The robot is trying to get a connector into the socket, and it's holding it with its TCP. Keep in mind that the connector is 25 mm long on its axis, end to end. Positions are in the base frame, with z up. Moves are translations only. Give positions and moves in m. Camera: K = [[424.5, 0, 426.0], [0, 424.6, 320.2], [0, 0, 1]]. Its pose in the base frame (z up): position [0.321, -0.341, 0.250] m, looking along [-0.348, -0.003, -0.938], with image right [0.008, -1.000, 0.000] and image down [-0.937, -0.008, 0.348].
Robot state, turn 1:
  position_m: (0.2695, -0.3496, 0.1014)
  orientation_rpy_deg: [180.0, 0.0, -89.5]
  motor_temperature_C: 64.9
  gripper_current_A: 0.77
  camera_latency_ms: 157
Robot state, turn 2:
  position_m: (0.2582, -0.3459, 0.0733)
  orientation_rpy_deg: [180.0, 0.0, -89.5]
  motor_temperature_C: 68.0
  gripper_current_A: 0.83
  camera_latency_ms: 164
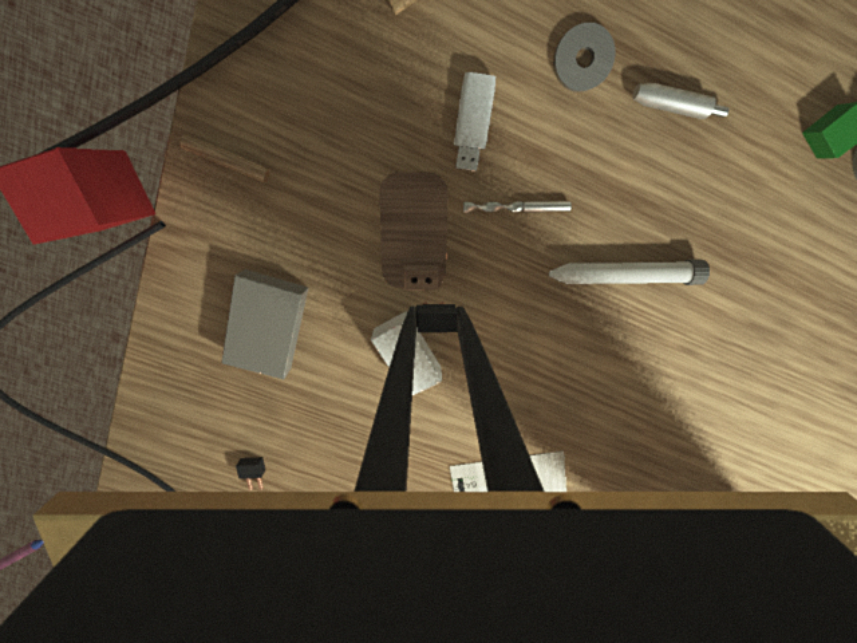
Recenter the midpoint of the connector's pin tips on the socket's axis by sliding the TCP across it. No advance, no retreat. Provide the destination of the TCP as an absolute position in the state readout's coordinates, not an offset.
(0.2584, -0.3395, 0.0733)
